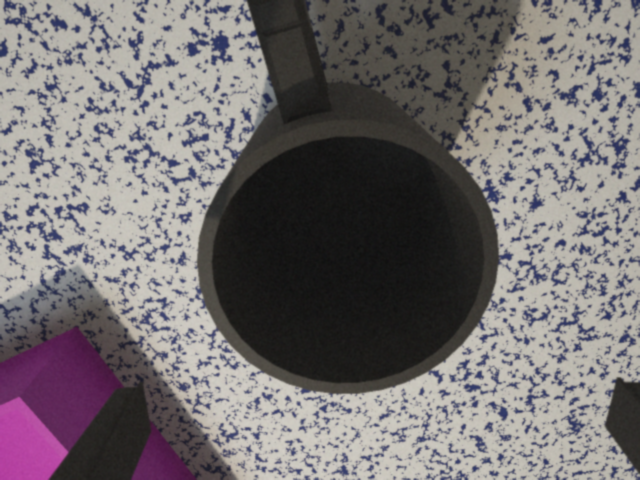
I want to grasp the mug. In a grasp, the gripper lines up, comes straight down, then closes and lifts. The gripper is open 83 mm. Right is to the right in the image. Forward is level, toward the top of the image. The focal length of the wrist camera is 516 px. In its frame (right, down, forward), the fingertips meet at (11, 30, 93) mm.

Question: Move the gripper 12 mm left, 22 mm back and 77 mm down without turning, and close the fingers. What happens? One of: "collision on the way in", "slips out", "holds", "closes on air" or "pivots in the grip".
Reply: slips out

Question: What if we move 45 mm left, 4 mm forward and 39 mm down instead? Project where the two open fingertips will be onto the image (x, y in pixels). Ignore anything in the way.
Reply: (10, 288) and (346, 285)
